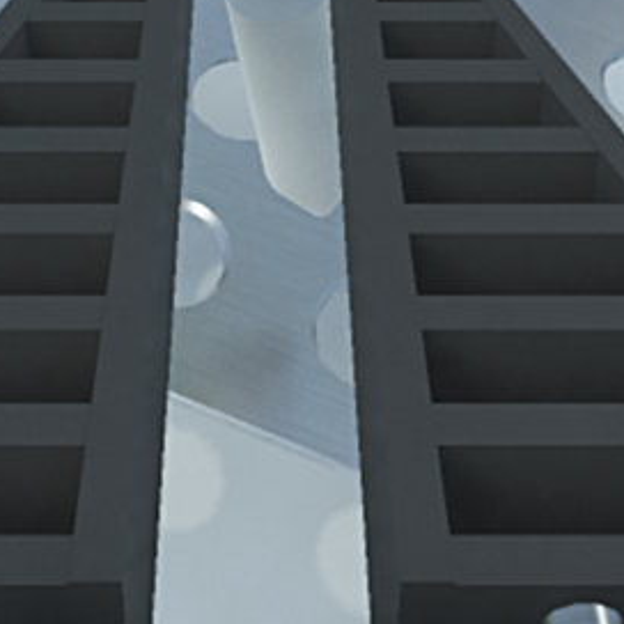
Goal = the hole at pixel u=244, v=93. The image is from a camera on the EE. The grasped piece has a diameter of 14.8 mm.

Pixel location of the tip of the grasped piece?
(321, 205)

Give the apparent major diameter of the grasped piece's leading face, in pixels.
24

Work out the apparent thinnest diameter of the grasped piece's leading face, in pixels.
21

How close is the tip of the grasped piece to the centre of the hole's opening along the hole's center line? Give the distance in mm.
21.6 mm

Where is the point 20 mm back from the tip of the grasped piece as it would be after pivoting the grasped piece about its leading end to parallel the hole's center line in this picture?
(342, 128)

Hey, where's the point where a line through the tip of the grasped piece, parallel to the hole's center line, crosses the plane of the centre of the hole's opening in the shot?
(301, 280)

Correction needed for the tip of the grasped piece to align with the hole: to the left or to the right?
Left

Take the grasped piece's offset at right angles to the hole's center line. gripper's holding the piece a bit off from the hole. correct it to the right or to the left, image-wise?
to the left

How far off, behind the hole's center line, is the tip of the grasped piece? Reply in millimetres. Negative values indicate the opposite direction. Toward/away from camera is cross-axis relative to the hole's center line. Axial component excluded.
-35.1

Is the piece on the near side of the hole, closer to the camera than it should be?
Yes

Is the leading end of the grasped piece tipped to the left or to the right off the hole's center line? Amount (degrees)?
14° right

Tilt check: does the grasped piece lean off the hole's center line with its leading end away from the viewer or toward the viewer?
Away
